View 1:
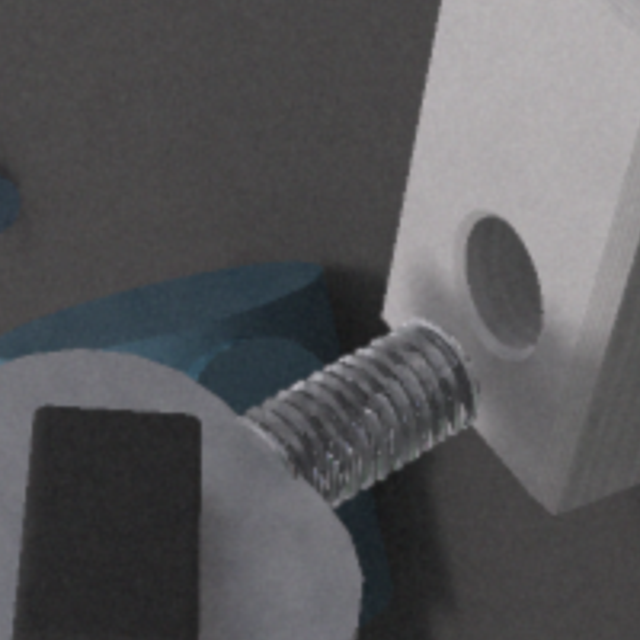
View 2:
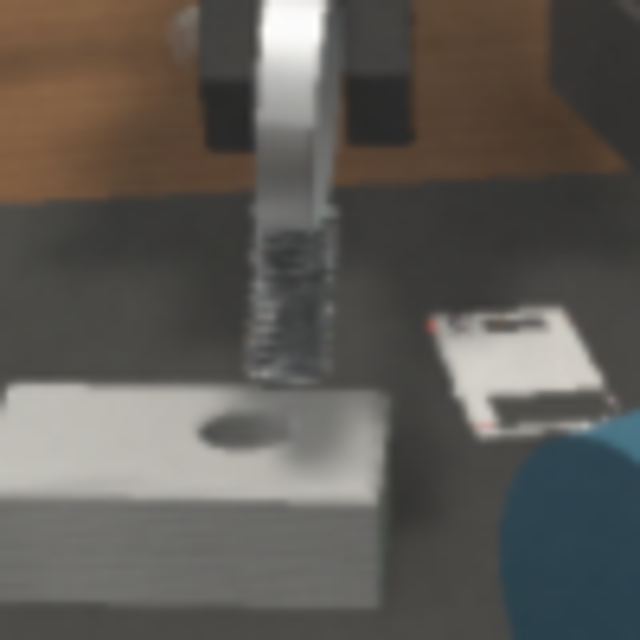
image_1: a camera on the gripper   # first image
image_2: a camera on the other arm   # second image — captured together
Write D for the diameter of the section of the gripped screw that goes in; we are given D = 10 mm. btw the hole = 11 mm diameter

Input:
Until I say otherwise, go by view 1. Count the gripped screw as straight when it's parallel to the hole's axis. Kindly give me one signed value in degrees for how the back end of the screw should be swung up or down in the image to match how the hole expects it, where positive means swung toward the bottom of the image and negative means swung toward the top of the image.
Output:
-9°
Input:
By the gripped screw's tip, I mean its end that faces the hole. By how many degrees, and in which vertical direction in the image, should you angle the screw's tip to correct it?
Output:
9° down
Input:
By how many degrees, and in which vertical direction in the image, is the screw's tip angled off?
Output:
9° up
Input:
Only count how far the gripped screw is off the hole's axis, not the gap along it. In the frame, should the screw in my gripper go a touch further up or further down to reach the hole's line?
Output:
up
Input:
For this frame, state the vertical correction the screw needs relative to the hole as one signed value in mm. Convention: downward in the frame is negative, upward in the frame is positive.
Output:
+5 mm
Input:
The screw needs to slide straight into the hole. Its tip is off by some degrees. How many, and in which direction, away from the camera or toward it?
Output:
3 degrees, away from the camera.
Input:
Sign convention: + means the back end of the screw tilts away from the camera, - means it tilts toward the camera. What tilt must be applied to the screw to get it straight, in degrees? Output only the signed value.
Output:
+3
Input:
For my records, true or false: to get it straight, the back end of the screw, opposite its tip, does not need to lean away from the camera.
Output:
False
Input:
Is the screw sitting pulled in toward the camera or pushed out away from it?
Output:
Pushed out away from the camera, 2 mm.
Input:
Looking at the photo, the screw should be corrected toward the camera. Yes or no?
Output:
Yes
